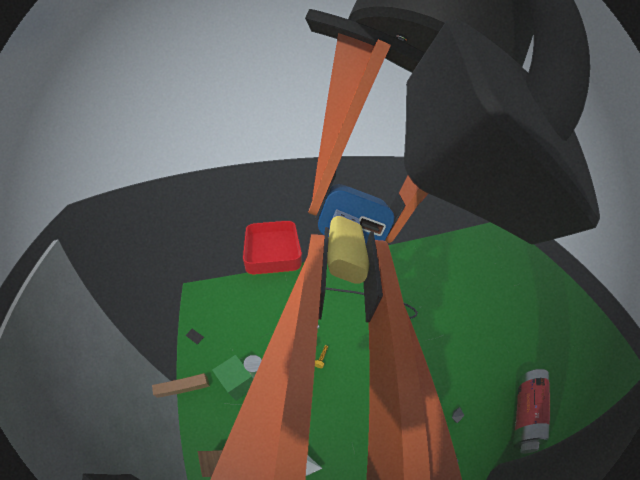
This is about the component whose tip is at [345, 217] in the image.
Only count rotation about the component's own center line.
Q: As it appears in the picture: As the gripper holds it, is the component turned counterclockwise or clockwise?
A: Clockwise
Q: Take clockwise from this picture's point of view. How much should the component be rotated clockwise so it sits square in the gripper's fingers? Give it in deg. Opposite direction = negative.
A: -17
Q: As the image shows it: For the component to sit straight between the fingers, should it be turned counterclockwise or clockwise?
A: Counterclockwise
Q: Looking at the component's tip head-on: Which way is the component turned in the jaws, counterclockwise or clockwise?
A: Counterclockwise
